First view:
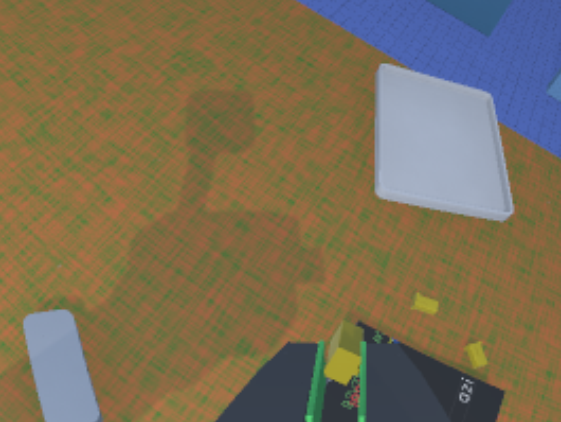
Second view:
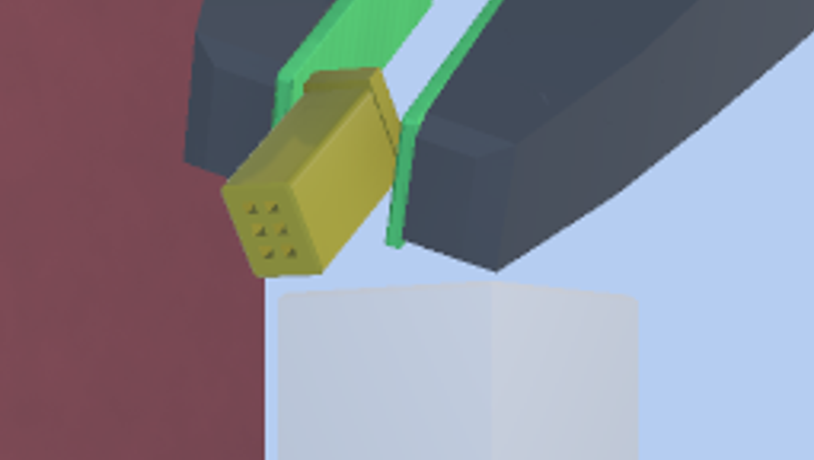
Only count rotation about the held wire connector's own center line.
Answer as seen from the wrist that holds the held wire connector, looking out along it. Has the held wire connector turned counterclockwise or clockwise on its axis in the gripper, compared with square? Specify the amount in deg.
clockwise, 27°
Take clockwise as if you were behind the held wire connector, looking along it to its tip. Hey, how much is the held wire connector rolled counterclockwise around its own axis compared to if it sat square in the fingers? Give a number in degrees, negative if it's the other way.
-27
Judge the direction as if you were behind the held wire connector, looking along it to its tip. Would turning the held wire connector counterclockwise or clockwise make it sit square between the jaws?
counterclockwise
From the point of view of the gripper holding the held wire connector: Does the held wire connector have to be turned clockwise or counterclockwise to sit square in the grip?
counterclockwise
